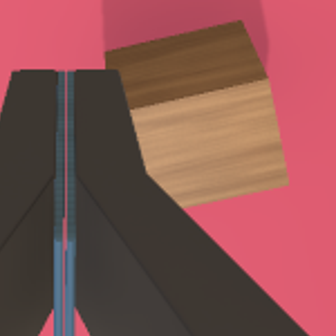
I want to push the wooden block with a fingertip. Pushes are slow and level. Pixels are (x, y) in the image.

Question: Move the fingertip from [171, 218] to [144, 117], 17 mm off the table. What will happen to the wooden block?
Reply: It slides, and turns clockwise by about 35° (seen from above).
